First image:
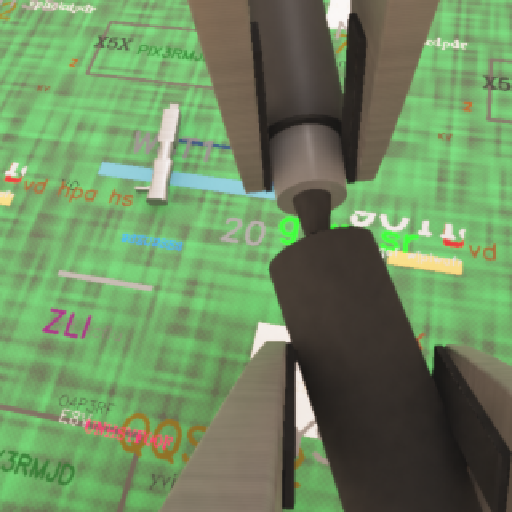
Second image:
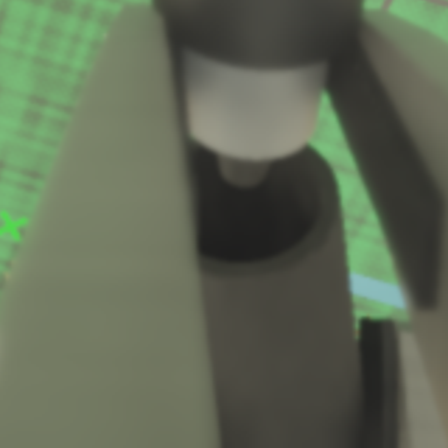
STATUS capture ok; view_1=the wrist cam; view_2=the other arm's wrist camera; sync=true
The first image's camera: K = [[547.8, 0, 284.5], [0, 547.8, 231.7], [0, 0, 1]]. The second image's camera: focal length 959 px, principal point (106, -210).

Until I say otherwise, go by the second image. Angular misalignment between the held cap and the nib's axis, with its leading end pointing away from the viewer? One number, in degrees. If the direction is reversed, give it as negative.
-2

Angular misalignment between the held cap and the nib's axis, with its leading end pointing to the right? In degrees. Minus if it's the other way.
-10

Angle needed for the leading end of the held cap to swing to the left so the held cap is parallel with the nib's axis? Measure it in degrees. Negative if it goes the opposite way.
-10

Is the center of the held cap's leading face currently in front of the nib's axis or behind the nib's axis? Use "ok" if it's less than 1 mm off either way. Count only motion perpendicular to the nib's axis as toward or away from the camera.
ok
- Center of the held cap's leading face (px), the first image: (320, 253)
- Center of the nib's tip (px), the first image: (317, 236)
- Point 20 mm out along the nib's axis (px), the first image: (334, 340)
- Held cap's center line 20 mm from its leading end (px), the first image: (358, 357)
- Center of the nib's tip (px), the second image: (243, 169)
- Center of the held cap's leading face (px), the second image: (241, 194)
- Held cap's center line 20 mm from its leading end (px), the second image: (263, 323)
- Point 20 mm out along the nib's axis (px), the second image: (233, 305)
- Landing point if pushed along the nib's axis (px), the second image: (243, 169)
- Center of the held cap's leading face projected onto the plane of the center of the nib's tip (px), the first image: (318, 236)

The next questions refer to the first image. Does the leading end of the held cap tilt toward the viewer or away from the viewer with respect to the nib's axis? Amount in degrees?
2° toward
